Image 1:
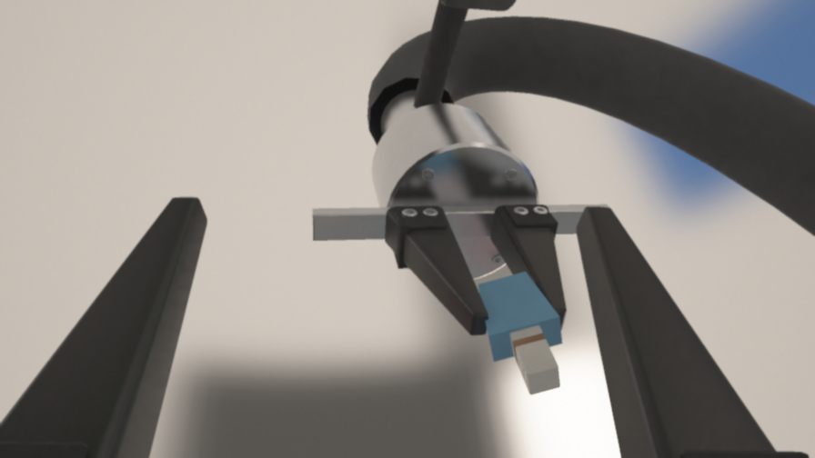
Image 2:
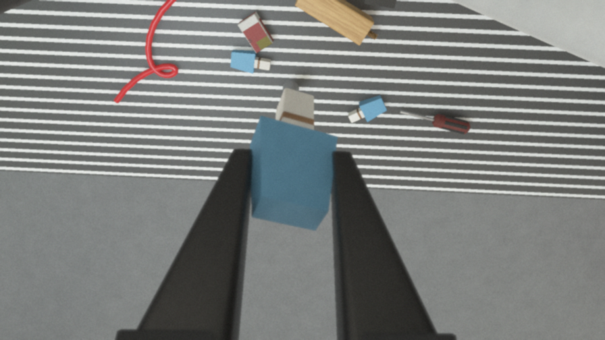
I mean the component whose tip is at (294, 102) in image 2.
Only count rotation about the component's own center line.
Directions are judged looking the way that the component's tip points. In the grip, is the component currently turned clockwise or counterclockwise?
clockwise
